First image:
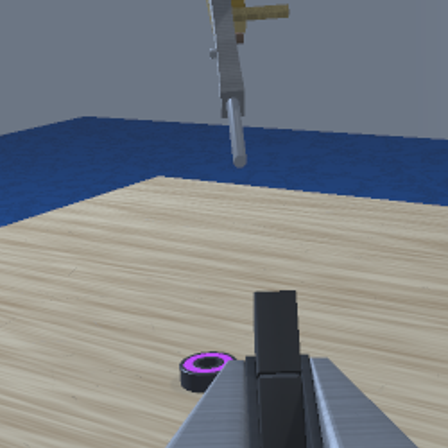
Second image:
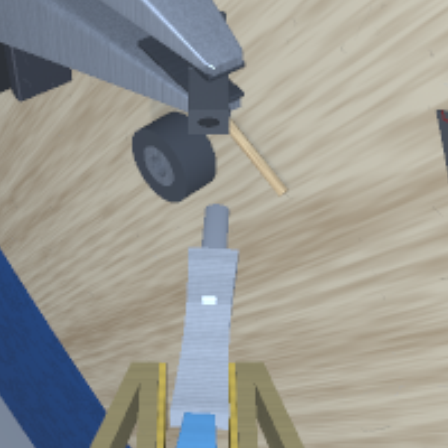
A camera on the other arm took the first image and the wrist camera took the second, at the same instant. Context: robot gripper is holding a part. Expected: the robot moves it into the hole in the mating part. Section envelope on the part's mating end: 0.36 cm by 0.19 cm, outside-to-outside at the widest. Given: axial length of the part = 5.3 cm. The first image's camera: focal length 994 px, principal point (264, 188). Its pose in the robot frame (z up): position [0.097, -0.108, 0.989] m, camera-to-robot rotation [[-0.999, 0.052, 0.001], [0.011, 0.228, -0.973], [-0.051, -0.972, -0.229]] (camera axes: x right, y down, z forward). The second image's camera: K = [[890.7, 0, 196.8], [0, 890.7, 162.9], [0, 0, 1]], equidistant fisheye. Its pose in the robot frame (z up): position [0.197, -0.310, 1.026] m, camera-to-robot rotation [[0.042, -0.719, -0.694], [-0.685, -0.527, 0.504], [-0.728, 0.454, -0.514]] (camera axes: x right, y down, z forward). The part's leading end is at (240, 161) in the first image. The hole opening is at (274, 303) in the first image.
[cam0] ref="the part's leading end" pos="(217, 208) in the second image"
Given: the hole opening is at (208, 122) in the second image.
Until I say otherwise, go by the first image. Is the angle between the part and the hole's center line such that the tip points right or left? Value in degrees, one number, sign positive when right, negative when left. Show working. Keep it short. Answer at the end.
Tip at (240, 161)
20 mm back along its center line: (226, 52)
If it were straight, that would be at (236, 57)
The difference has a component of 9.6 px left
At about 6.42 px/mm, that's 9.6 / 6.42 = 1.5 mm
Its rear end leans asin(1.5 / 20) = 4° that way, so its tip points right
Answer: 4
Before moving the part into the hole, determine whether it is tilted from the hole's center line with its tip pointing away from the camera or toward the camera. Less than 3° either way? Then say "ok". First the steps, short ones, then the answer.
Tip at (240, 161)
20 mm back along its center line: (226, 52)
If it were straight, that would be at (236, 57)
The difference has a component of 6.3 px toward the camera
At about 4.27 px/mm, that's 6.3 / 4.27 = 1.5 mm
Its rear end leans asin(1.5 / 20) = 4° that way, so its tip points away from the camera
Answer: away
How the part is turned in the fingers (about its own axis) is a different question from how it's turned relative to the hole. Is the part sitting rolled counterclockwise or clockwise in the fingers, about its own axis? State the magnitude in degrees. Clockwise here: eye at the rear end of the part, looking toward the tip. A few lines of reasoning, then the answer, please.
Across its tip, its midline runs from (233, 162) to (246, 161)
Square in the fingers, that would run from (233, 162) to (246, 161)
So it's rolled about 0°
Answer: 0°
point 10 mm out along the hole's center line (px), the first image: (270, 238)
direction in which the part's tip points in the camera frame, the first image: [0.12, 0.87, -0.49]
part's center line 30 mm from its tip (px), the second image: (203, 370)
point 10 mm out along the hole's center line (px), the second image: (209, 163)
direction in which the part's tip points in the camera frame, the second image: [0.07, -0.64, 0.77]
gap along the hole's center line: 23.7 mm
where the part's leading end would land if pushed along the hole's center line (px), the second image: (215, 105)
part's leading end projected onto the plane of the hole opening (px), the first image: (245, 308)
